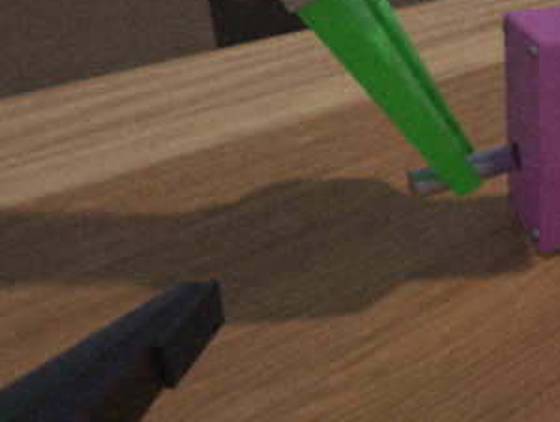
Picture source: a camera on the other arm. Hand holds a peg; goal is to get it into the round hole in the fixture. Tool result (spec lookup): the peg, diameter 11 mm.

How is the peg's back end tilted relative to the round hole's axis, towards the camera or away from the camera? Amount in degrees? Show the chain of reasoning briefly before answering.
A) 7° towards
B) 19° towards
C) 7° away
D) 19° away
If it were straight, the peg would be seen about 75° from end-on
It's seen about 68° from end-on
Its back end leans 75 - 68 = 7° towards the camera, so its tip points away from the camera
Answer: A
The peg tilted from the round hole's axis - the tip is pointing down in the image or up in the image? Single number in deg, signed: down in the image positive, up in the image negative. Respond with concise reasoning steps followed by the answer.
Tip at (507, 158)
30 mm back along its center line: (435, 179)
If it were straight, that would be at (431, 170)
The difference has a component of 8.8 px down in the image
At about 2.66 px/mm, that's 8.8 / 2.66 = 3.3 mm
Its back end leans asin(3.3 / 30) = 6° that way, so its tip points up in the image
Answer: -6
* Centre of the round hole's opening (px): (516, 156)
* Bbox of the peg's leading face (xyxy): [500, 144, 513, 171]
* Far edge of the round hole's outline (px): (512, 156)
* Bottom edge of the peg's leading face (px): (510, 171)
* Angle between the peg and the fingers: 65°
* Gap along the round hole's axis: 3.3 mm
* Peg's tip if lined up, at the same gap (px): (508, 157)
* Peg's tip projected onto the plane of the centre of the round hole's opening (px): (515, 156)
